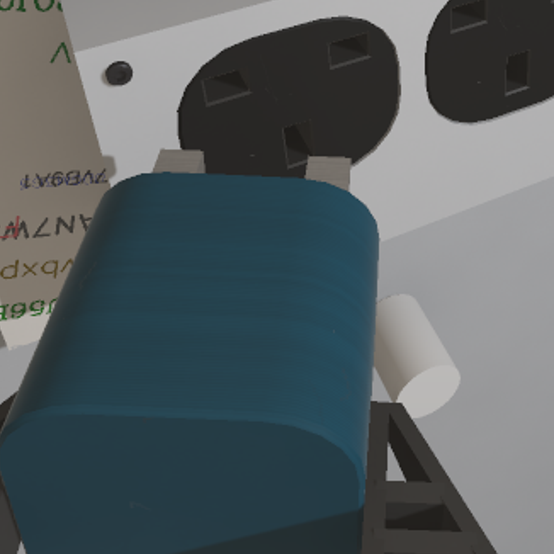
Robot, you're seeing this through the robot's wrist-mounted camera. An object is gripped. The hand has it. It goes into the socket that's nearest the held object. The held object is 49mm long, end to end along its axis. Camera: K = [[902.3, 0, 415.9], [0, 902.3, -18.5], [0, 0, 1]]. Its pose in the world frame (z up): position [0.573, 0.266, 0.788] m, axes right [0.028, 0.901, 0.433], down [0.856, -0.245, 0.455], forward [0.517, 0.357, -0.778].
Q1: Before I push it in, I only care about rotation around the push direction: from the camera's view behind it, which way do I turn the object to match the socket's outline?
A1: Counterclockwise

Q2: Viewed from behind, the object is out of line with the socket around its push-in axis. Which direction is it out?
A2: Clockwise

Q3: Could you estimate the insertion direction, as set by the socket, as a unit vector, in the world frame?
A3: [0.00, 0.00, -1.00]

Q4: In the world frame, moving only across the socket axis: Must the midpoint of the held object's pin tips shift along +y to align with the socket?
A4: yes

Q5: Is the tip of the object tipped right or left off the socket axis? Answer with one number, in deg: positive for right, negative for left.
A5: 25

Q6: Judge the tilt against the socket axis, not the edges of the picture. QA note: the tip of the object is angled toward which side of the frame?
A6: Right

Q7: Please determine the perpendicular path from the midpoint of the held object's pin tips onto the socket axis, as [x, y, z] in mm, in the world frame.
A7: [-1.2, 12.3, 0.0]
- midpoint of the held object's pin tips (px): x=259, y=206
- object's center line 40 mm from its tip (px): x=205, y=453
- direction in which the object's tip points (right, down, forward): [0.01, -0.52, 0.86]
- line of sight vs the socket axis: 41 degrees
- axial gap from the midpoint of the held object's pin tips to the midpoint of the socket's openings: 18.1 mm
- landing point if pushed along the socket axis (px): x=228, y=138
